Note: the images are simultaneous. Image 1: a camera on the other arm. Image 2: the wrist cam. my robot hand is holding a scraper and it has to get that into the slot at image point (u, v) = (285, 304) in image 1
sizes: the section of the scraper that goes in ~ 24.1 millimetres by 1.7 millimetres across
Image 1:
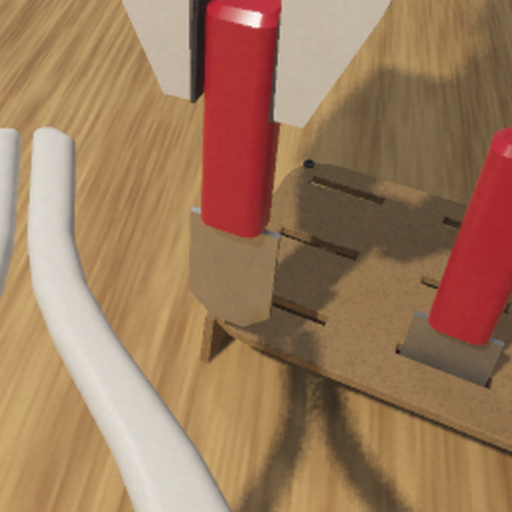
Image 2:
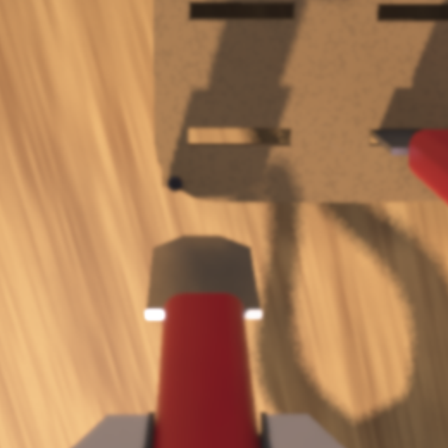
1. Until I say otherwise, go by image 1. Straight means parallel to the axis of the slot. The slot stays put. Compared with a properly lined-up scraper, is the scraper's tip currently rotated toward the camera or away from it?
The tip is rotated 4° away from the camera.
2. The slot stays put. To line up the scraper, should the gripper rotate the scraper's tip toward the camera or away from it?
Rotate the tip 4° toward the camera.
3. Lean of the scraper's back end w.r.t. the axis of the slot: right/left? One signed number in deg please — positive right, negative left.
-2
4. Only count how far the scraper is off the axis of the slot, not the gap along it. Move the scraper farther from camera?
Yes
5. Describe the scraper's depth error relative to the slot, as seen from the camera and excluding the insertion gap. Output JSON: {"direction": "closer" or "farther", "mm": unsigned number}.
{"direction": "closer", "mm": 20.7}
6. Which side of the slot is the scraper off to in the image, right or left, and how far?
Left, 15.8 mm
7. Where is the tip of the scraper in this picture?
[227, 320]
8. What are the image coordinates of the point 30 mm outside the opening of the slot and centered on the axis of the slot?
[299, 232]
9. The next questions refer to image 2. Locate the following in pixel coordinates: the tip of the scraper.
[201, 236]
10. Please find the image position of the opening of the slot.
[240, 137]
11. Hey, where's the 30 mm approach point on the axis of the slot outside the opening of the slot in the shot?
[250, 166]
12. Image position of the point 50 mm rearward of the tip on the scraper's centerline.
[204, 342]
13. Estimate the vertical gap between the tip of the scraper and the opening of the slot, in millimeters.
10.3 mm
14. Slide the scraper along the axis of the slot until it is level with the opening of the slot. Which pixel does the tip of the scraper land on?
[200, 223]
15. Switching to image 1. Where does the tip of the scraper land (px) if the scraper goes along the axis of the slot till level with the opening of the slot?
[224, 343]
